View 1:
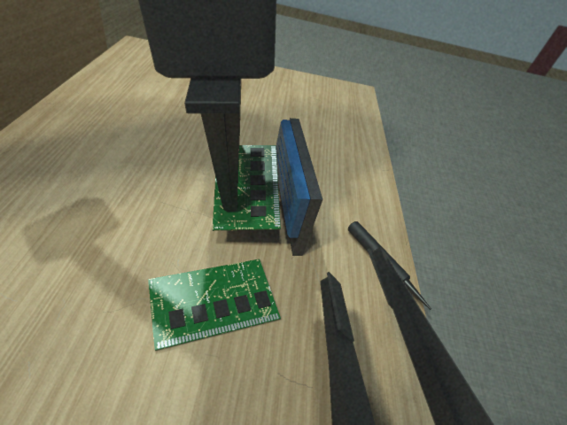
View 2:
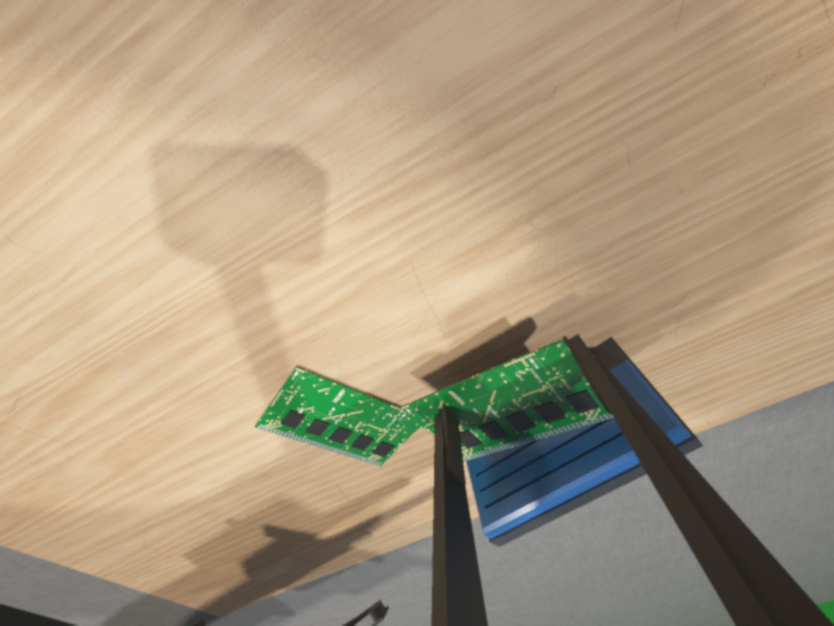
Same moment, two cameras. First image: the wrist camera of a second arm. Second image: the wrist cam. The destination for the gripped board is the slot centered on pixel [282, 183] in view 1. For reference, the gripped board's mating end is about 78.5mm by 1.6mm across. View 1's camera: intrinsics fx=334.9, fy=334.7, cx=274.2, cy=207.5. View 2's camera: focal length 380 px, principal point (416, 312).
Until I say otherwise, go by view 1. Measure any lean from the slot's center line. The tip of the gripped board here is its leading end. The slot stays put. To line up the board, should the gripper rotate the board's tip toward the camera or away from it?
Rotate the tip 7° away from the camera.
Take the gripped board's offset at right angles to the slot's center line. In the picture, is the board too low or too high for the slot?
It's too low in the picture.
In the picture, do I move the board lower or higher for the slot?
Move it higher in the picture.
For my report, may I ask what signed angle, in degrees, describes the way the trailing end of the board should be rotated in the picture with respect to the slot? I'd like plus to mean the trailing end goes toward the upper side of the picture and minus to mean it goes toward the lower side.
+3°
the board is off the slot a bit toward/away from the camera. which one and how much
toward, 4.4 mm
